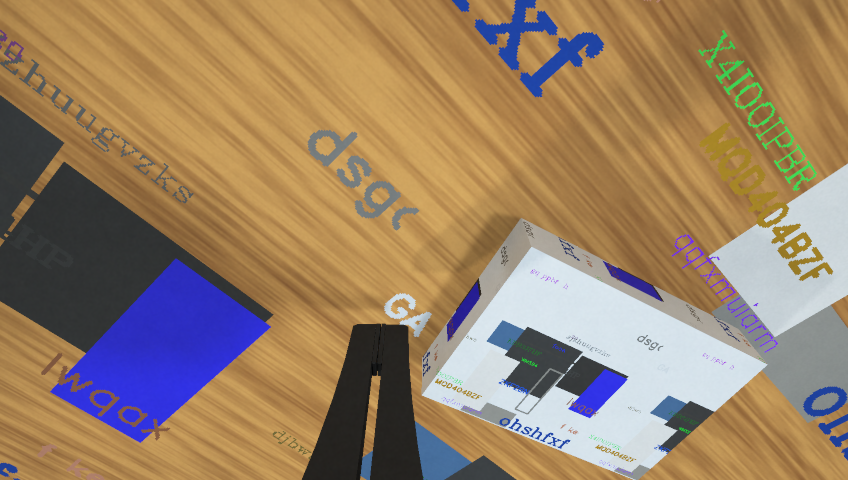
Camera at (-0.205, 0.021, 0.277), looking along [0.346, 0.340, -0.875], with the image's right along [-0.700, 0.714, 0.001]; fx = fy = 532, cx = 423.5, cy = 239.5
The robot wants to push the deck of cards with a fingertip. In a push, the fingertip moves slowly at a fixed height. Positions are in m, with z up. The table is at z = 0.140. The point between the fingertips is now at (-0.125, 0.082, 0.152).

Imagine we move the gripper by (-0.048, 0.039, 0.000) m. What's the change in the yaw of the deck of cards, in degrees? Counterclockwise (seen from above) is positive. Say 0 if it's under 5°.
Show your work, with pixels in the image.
The push goes from (381, 329) to (593, 311).
In the image, it goes mostly right.
The center of mass is at (584, 361). Projected to the push's height, it's at (587, 369).
The push's line passes above the center of mass.
Pushing right, above the center of mass, turns it clockwise.
Answer: -30

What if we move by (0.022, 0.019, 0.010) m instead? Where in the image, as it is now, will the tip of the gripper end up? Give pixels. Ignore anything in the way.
(374, 424)

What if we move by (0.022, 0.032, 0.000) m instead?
(407, 421)
